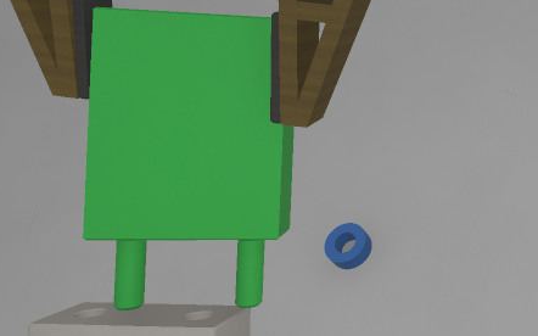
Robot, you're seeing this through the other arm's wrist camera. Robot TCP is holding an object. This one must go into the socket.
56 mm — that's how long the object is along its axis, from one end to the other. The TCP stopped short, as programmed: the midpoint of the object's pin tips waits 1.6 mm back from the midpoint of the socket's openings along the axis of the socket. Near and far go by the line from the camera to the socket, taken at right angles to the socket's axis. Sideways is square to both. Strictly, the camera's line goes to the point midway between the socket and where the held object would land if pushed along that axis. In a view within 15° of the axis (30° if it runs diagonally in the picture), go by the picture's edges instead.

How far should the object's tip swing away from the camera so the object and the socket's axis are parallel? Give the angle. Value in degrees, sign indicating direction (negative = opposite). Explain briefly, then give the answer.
If it were straight, the object would be seen about 75° from end-on
It's seen about 74° from end-on
Its tail end leans 75 - 74 = 1° closer to the camera, so its tip points farther from the camera
=> -1

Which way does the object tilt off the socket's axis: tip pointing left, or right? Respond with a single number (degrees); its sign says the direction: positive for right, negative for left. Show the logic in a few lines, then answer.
Tip at (189, 306)
50 mm back along its center line: (200, 48)
If it were straight, that would be at (194, 48)
The difference has a component of 6.0 px right
At about 5.9 px/mm, that's 6.0 / 5.9 = 1.0 mm
Its tail end leans asin(1.0 / 50) = 1° that way, so its tip points left
=> -1

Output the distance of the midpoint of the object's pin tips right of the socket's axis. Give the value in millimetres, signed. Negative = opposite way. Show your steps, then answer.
Tip at (189, 306), socket at (144, 314)
Gap along the axis ≈ 1.6 mm
Pushed straight in, it lands at (189, 314)
Its miss has a component of 45.2 px right
Scale that way ≈ 6.1 px/mm
Offset = 45.2 / 6.1 = 7.4 mm
=> 7.4

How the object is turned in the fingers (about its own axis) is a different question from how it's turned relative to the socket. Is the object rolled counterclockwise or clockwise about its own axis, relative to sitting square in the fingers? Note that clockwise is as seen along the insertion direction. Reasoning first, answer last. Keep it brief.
Across its tip, its midline runs from (115, 307) to (261, 305)
Square in the fingers, that would run from (123, 303) to (255, 309)
So it's rolled about 12° counterclockwise
=> counterclockwise

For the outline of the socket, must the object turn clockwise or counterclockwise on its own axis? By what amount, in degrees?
clockwise, 12°
